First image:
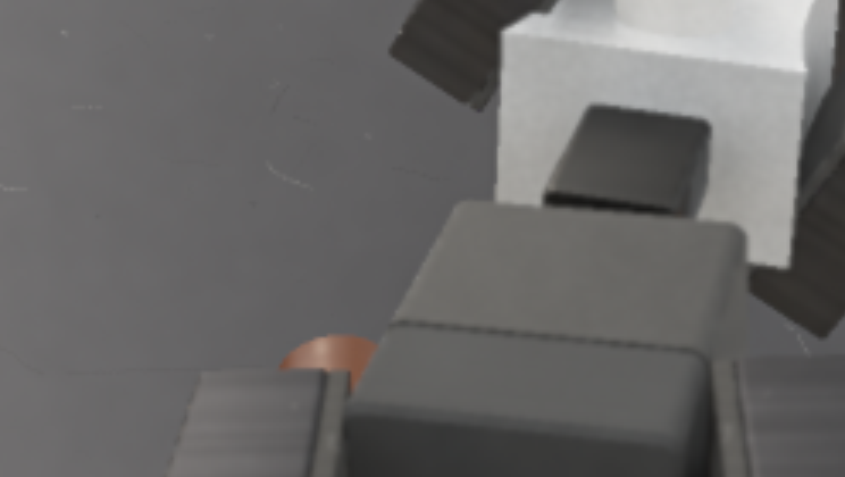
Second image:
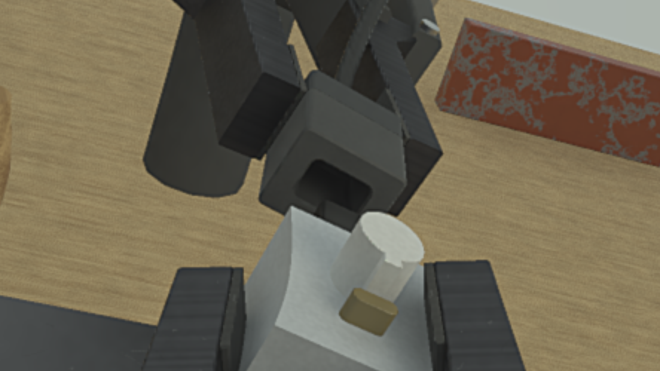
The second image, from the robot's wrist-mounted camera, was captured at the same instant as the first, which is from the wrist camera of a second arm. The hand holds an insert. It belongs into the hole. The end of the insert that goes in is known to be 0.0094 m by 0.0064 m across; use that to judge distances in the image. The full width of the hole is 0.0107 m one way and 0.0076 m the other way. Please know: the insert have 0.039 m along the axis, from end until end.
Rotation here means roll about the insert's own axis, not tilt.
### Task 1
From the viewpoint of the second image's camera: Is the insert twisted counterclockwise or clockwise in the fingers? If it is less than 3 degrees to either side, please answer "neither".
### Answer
clockwise
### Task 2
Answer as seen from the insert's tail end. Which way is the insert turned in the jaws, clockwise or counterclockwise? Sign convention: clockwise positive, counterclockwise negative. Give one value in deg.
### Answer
29
